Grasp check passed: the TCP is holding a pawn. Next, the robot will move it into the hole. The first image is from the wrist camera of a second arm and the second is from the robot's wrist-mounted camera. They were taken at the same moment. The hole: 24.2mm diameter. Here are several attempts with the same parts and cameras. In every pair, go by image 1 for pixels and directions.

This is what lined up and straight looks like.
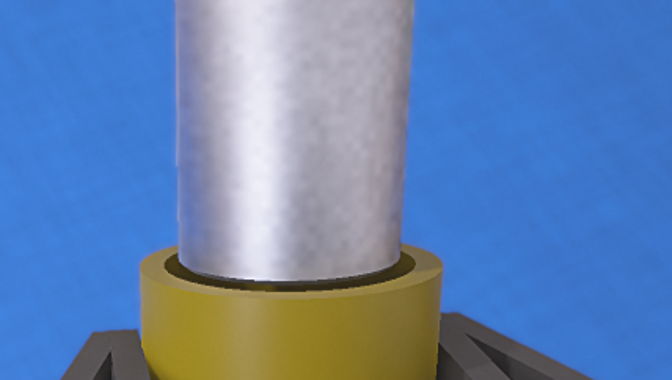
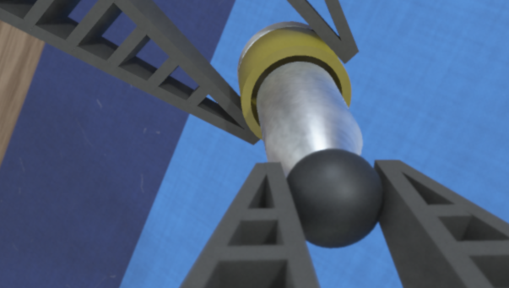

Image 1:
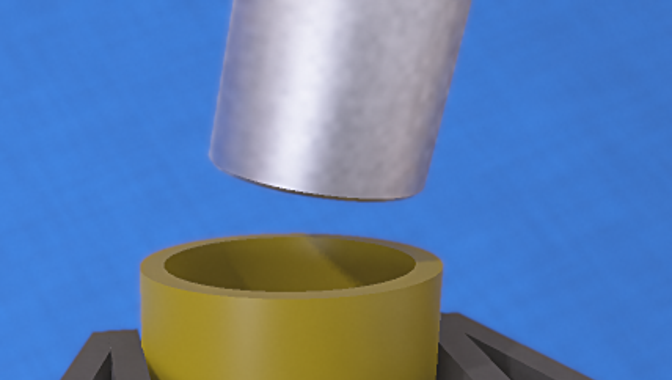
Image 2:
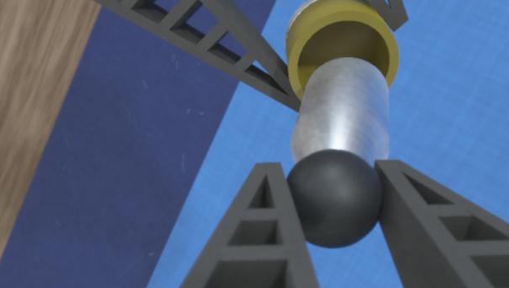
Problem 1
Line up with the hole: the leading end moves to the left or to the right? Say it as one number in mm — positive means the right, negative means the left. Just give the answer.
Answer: -2.4
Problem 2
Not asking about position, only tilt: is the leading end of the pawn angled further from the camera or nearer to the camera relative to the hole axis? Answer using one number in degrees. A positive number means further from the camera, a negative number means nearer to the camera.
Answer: 4
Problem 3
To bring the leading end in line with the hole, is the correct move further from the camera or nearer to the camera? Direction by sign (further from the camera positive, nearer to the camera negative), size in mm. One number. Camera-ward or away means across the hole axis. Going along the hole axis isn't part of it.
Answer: -4.6
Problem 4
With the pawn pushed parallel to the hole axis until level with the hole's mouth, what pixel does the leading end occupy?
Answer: [311, 251]

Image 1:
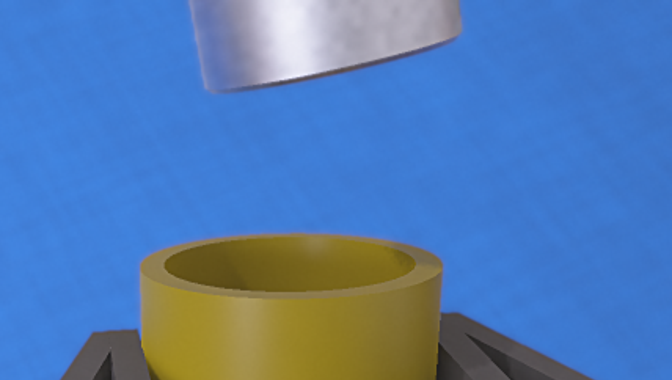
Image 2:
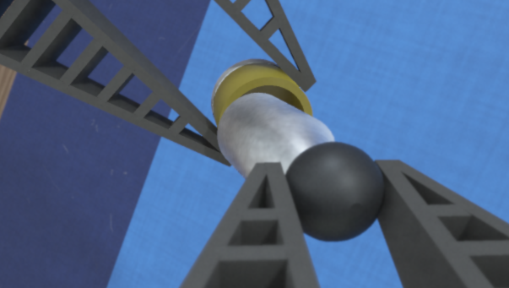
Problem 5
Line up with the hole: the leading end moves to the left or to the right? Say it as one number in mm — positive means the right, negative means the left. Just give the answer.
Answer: -3.4
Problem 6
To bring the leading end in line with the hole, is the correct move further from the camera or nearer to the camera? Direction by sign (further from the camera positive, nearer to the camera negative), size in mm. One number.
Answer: 7.8
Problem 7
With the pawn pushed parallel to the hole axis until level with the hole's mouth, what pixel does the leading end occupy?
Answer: [322, 280]
